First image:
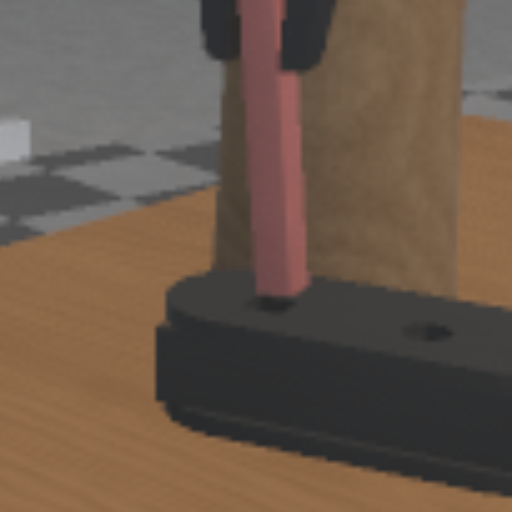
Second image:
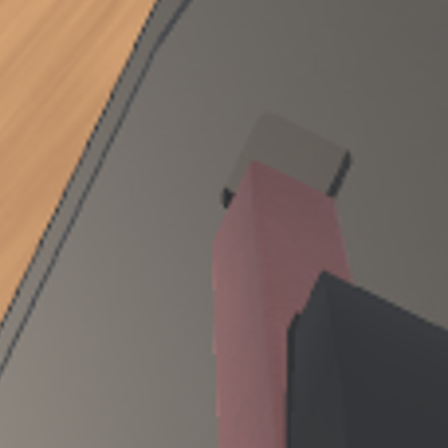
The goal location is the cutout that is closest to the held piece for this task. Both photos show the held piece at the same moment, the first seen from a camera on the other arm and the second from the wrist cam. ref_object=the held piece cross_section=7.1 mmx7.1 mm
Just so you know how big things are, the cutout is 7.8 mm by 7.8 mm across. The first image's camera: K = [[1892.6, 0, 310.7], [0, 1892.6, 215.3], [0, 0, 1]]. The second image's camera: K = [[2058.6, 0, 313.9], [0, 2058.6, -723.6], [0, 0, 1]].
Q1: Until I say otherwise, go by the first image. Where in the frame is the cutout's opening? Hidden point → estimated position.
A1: (269, 304)
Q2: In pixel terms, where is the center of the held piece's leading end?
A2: (282, 289)
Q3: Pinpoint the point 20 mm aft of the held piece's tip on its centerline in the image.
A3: (275, 176)
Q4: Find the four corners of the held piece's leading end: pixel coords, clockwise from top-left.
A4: (254, 293), (272, 282), (309, 285), (292, 296)
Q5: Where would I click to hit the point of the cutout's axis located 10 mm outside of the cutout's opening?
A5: (270, 249)
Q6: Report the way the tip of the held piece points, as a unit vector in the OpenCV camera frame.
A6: [0.05, 0.97, 0.24]
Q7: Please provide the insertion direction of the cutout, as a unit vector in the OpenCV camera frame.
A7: [-0.03, 0.96, 0.27]
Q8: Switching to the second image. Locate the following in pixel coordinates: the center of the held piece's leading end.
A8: (273, 225)
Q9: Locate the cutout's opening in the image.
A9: (286, 179)
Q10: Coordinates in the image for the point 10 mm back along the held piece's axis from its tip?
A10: (279, 273)
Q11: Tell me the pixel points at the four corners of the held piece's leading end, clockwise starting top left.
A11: (251, 157), (338, 200), (296, 293), (208, 250)
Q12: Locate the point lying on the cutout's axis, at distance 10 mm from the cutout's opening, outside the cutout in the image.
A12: (287, 235)
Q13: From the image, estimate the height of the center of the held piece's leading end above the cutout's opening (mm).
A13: 3.1
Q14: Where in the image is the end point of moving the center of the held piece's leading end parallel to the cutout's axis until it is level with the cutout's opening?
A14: (273, 208)
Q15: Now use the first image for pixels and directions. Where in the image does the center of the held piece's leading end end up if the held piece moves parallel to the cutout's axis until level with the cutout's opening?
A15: (281, 306)
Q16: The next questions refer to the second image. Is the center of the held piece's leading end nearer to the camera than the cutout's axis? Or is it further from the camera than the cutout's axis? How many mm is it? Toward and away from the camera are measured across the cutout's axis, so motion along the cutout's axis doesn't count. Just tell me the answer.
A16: 2.1 mm further
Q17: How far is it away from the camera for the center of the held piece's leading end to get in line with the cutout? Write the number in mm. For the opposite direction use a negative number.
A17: -2.1
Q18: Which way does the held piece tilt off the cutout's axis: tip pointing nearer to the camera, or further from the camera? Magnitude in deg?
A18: 4.7° further
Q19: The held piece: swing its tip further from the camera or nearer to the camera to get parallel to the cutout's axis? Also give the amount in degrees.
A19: 4.7° nearer
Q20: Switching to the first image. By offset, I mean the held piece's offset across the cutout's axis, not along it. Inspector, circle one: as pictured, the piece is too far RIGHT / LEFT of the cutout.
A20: Right
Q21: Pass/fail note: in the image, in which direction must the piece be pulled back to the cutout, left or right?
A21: Left
